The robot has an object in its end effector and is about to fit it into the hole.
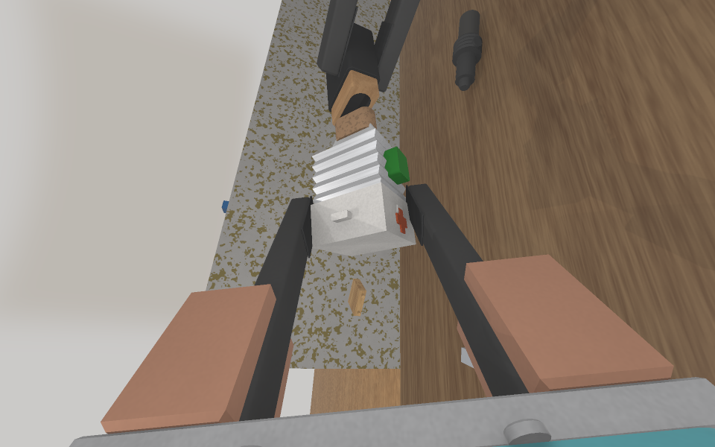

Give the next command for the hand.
Tilt the object's back end 2.4° towards the camera, pivoting on its leading end. Roll it 32.8° counterclockwise, as seen from its back end. Shift the object 1.9 mm towards the camera. Then guide it straight in.
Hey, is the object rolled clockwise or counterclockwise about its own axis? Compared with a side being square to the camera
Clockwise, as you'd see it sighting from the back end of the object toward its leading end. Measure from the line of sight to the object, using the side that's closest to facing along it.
counterclockwise
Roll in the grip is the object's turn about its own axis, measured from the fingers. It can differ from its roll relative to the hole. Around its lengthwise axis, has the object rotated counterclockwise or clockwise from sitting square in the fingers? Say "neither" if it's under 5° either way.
counterclockwise
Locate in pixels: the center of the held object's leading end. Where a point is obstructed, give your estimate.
(354, 118)
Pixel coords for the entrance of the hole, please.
(354, 110)
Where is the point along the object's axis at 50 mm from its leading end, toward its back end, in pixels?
(362, 211)
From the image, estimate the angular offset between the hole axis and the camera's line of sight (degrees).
46.4°
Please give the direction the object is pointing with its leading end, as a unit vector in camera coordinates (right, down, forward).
[-0.07, -0.95, 0.30]
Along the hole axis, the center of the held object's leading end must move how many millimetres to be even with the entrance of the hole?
3.0 mm
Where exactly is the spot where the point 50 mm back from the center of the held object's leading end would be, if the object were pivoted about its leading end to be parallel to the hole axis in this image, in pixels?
(364, 209)
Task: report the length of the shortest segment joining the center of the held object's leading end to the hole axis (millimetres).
1.9 mm
